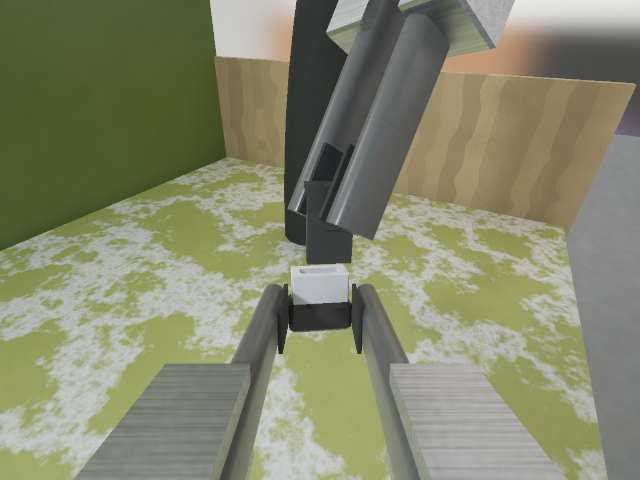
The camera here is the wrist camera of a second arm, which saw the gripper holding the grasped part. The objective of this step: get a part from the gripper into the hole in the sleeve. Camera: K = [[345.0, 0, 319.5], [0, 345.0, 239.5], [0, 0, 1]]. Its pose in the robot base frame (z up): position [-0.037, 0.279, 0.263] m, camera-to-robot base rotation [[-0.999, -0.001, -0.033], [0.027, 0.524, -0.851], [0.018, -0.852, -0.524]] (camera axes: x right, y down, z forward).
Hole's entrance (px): [319, 270]
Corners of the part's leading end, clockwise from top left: [305, 259], [348, 258], [351, 263], [306, 265]
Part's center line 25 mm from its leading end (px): [330, 187]
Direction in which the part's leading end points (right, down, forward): [-0.02, 0.94, 0.33]
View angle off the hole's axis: 69 degrees
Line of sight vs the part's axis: 67 degrees
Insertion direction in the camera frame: [-0.01, 0.96, 0.27]
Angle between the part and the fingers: 27 degrees
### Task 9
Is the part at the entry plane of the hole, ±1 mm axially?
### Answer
No
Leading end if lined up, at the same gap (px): [319, 244]
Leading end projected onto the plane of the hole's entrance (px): [327, 291]
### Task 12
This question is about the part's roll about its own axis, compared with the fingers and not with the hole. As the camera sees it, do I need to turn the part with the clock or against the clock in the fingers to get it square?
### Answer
against
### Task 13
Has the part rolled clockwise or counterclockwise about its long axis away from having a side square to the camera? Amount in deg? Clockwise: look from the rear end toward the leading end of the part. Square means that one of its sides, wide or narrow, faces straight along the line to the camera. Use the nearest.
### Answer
Counterclockwise, 9 degrees
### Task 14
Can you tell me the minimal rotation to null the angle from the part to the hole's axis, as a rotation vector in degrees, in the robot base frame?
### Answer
[4, 0, 0]
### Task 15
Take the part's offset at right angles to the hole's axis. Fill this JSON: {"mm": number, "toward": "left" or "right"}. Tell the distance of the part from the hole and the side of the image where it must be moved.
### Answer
{"mm": 3.3, "toward": "left"}
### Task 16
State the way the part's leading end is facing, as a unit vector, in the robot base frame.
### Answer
[0.01, 0.22, -0.98]
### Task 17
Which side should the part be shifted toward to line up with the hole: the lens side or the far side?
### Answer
the far side
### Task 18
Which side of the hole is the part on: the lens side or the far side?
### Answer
the lens side
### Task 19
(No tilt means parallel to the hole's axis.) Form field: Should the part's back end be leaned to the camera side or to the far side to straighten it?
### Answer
The back end should be leaned 4° to the far side.
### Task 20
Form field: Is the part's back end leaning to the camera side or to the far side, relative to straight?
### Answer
The back end leans 4° to the camera side.
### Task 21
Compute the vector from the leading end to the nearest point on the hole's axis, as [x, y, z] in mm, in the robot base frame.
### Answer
[2.4, -20.2, -5.8]
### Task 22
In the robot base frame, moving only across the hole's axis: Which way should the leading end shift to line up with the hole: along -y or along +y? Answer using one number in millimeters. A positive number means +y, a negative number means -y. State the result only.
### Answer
-20.2
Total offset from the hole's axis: 21.1 mm
